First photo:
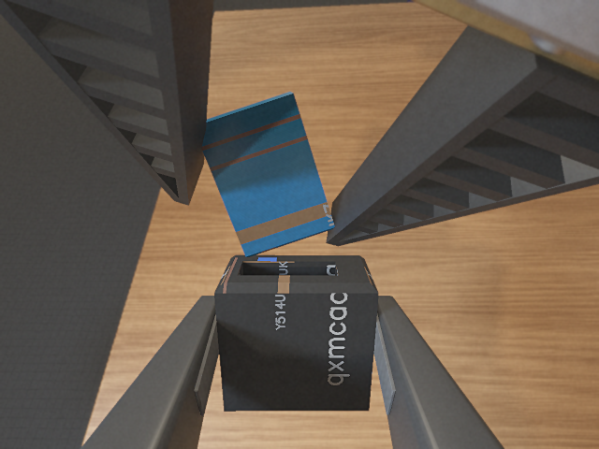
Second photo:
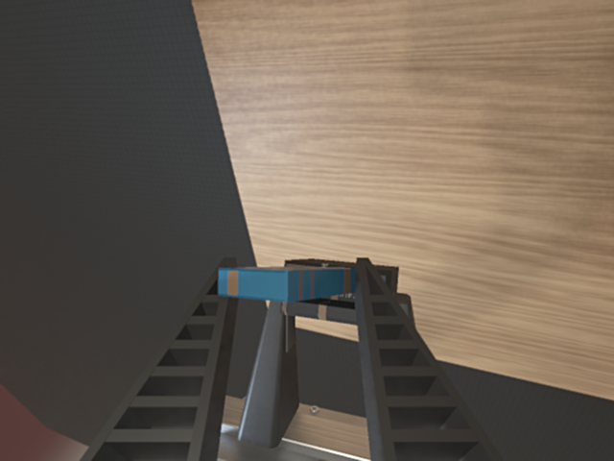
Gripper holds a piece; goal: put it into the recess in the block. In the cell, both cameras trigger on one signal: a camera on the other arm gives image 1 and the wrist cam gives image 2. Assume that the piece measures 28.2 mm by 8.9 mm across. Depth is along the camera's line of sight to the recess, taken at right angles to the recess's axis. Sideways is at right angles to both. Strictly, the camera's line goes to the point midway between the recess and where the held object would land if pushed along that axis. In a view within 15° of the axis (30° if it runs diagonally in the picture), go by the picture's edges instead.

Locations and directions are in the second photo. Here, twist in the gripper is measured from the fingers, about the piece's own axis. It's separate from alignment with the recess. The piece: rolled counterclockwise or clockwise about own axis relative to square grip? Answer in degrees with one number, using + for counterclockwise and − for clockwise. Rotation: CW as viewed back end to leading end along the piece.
-1

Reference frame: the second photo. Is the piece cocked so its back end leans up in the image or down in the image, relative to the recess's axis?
Up

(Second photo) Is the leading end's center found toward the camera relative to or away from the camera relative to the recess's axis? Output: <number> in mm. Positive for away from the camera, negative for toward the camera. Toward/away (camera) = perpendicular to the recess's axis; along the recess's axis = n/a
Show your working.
The second photo: leading end at [323, 278], recess at [326, 293]
The first photo: leading end at [290, 239], recess at [288, 268]
Let g be the gap along the axis, d the offset away from the second photo's camera, and s the offset downward in the second photo
s ≈ -5.8 mm
In the second photo it looks -1.5 mm out along the axis: 0.27 g + 0.96 d + 0.07 s = -1.5
In the first photo it looks 9.0 mm out along the axis: 0.9 g - 0.16 d - 0.4 s = 9.0
Solving: g = 6.9 mm, d = -3.1 mm
Final answer: -3.1

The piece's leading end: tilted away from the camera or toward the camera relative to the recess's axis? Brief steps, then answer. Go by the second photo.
Leading end at [323, 278]
30 mm back along its center line: [273, 282]
If it were straight, that would be at [299, 285]
The difference has a component of 25.4 px away from the camera
At about 2.97 px/mm, that's 25.4 / 2.97 = 8.6 mm
Its back end leans asin(8.6 / 30) = 17° that way, so its leading end points toward the camera
Final answer: Toward

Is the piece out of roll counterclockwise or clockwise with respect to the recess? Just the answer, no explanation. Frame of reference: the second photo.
Counterclockwise

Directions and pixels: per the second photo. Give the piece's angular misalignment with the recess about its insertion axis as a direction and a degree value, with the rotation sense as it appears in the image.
anticlockwise 5 deg
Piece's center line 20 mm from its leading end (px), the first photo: [268, 179]
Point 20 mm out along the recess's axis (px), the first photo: [288, 203]
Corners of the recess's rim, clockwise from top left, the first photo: [242, 261], [335, 261], [338, 275], [237, 275]
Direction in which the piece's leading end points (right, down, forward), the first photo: [0.30, 0.90, 0.30]
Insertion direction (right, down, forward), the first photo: [-0.01, 0.95, 0.31]
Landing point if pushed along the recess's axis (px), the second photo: [328, 277]
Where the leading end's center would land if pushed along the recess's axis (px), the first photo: [290, 259]
